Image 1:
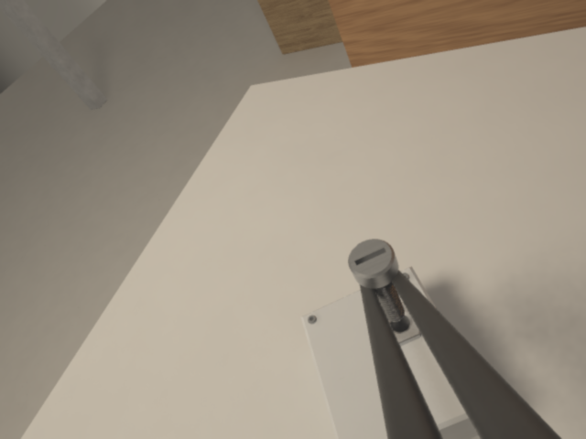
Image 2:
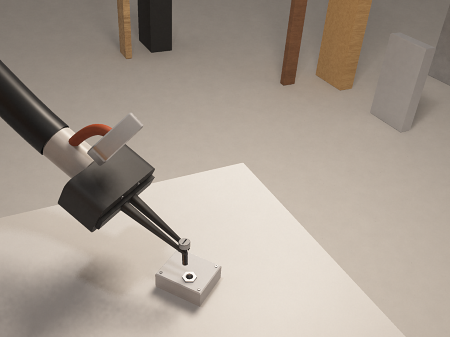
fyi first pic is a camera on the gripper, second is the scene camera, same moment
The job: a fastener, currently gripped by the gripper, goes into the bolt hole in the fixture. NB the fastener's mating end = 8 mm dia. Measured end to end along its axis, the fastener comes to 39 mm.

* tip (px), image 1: (394, 312)
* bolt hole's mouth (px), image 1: (399, 322)
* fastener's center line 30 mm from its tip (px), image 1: (376, 271)
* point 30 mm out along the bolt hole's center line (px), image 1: (381, 285)
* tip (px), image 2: (185, 263)
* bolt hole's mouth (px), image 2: (189, 276)
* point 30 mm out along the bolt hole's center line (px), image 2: (189, 260)
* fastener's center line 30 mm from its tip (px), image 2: (184, 246)
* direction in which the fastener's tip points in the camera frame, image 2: [-0.02, 0.83, 0.56]
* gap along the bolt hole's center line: 20 mm
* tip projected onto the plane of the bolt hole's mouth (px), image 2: (184, 274)
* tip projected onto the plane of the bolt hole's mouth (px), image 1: (406, 335)

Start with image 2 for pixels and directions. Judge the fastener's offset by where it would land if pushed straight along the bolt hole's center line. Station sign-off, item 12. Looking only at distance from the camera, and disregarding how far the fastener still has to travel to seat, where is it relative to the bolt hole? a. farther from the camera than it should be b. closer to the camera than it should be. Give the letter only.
a

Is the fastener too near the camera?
No

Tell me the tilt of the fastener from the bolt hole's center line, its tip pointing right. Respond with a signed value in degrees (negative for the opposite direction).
2.4
